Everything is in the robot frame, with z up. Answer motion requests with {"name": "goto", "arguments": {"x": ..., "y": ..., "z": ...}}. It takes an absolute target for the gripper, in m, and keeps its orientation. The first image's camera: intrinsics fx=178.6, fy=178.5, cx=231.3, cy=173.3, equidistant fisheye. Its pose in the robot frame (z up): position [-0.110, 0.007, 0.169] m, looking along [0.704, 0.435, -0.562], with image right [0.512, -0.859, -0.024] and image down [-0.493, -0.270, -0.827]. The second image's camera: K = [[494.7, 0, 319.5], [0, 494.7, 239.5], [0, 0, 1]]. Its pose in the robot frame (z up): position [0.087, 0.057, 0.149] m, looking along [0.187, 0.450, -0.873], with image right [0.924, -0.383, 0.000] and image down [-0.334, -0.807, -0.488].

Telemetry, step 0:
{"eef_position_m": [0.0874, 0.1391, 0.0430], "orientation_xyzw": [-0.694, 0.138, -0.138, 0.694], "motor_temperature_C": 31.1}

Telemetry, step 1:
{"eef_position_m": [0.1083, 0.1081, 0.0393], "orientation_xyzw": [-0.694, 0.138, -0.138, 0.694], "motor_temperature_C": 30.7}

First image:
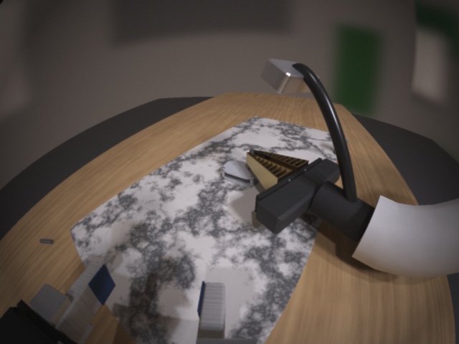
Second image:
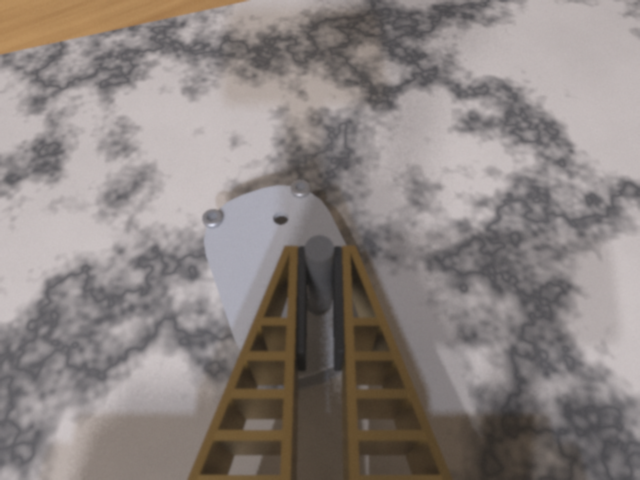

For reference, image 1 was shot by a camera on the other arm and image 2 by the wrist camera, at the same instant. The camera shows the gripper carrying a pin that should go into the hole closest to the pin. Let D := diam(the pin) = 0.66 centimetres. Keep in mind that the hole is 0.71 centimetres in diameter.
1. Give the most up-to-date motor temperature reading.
30.7 C
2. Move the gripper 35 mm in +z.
{"name": "goto", "arguments": {"x": 0.1083, "y": 0.1081, "z": 0.0743}}
